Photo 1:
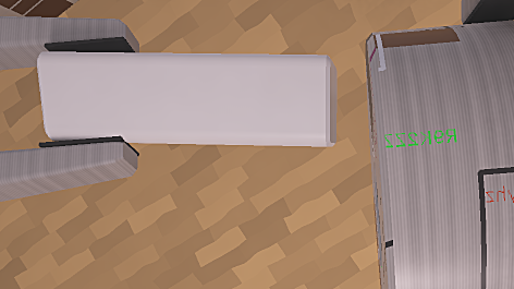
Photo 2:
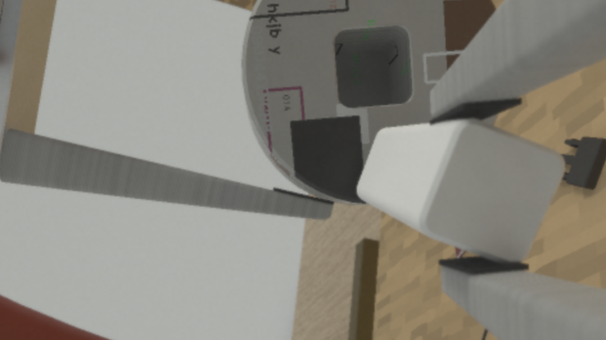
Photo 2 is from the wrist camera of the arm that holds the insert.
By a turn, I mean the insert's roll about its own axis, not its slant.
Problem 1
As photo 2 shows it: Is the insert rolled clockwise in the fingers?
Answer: Yes
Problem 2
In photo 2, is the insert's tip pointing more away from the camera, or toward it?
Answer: Away
